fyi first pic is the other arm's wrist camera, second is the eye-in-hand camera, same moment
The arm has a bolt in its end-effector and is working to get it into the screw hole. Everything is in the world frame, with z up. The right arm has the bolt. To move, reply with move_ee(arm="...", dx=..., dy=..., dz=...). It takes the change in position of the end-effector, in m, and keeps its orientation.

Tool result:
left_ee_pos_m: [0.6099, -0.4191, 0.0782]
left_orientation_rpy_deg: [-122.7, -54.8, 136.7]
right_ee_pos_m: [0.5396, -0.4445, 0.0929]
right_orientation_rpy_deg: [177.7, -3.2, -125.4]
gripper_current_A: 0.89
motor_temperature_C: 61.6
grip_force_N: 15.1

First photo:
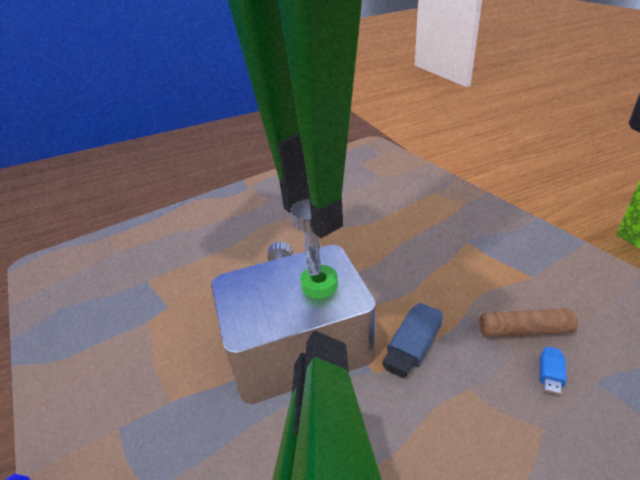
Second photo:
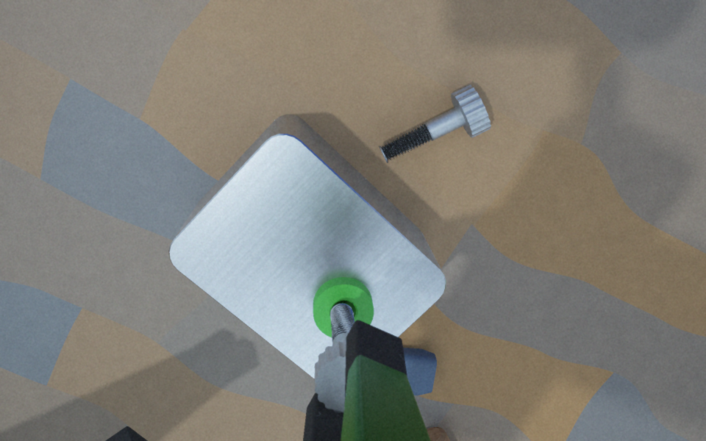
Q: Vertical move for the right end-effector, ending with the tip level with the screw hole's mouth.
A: move_ee(arm="right", dx=0.0000, dy=0.0000, dz=-0.0045)
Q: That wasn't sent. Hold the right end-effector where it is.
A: move_ee(arm="right", dx=0.0000, dy=0.0000, dz=0.0000)
